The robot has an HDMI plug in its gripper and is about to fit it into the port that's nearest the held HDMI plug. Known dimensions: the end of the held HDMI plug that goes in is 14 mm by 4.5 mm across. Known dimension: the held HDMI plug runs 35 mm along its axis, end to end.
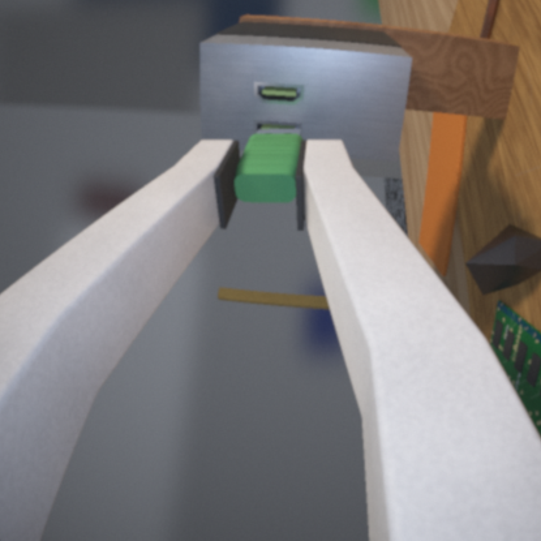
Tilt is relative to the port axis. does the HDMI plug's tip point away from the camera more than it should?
no
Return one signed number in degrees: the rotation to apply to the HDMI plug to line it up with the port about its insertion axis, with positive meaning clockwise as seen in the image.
5
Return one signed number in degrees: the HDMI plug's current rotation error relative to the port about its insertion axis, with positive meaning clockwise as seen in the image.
-5
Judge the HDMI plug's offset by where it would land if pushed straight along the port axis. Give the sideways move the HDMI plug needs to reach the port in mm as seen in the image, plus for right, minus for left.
-1.2 mm
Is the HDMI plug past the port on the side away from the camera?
No
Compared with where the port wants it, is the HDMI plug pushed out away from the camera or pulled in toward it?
Pulled in
